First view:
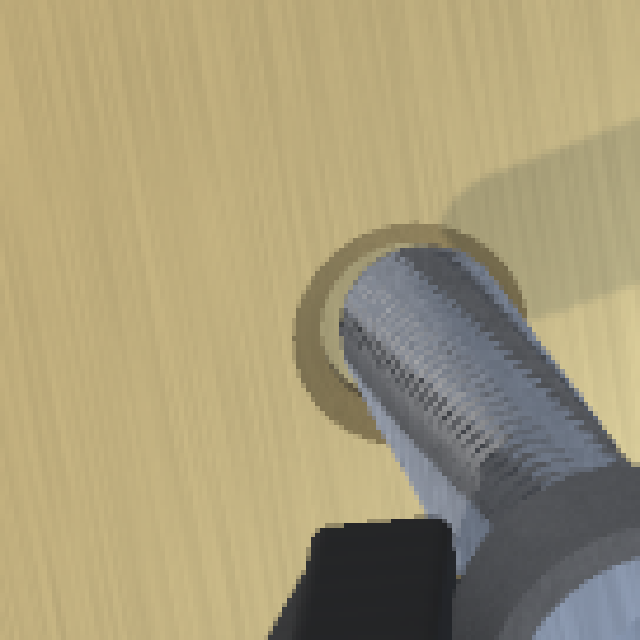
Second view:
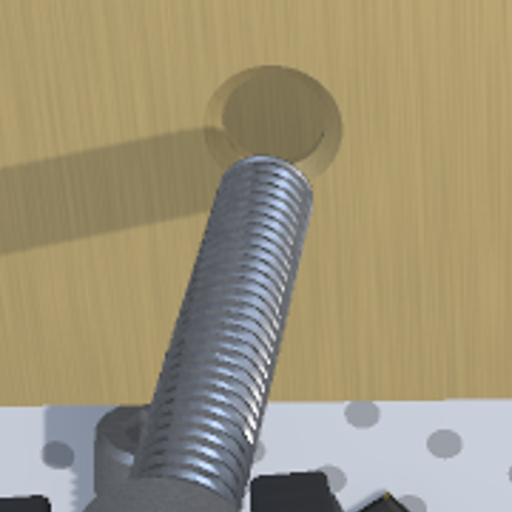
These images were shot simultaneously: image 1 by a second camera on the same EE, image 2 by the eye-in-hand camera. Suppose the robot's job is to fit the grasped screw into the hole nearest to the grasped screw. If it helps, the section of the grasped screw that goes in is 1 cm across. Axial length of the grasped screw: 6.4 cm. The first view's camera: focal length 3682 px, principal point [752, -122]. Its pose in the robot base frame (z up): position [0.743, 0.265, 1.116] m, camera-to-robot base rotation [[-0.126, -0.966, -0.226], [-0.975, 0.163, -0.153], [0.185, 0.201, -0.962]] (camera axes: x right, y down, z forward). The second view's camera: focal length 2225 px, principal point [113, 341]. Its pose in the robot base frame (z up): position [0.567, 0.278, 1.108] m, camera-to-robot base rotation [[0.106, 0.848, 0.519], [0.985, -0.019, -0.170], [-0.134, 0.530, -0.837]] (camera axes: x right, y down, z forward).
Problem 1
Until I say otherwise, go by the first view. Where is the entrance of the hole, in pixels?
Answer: [411, 335]
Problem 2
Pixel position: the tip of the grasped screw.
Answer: [420, 323]
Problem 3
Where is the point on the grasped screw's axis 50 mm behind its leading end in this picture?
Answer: [596, 597]
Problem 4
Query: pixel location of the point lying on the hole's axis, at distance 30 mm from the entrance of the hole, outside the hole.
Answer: [465, 516]
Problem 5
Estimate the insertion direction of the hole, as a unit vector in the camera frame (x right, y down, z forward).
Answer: [-0.18, -0.20, 0.96]
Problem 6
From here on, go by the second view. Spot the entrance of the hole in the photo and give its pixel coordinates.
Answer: [272, 128]
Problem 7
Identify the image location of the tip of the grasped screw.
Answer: [266, 194]
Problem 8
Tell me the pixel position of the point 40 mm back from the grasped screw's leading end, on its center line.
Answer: [199, 439]
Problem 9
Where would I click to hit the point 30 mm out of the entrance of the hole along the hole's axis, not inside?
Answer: [248, 277]
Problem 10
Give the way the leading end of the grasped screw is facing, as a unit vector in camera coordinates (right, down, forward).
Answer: [0.20, -0.58, 0.79]
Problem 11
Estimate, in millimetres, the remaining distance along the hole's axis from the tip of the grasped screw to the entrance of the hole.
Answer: 7.9 mm
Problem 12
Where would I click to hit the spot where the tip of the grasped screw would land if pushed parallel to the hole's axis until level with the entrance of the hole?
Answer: [272, 158]
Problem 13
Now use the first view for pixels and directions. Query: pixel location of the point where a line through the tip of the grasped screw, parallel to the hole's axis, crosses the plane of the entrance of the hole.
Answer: [407, 282]
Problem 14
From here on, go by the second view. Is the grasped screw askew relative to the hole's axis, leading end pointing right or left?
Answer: Right
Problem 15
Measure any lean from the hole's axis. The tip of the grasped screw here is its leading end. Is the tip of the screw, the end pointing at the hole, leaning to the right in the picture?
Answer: Yes
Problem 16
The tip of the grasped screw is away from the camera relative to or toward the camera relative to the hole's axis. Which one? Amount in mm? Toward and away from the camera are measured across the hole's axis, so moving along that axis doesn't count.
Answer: Away, 3.4 mm
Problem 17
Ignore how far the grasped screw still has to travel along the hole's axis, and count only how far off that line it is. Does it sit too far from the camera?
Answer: Yes.
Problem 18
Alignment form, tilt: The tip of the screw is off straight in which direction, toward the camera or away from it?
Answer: The tip is off straight by 4° toward the camera.
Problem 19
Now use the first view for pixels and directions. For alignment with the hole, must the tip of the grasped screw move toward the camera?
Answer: No
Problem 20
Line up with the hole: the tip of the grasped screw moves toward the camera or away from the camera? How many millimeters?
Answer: Away, 3.3 mm
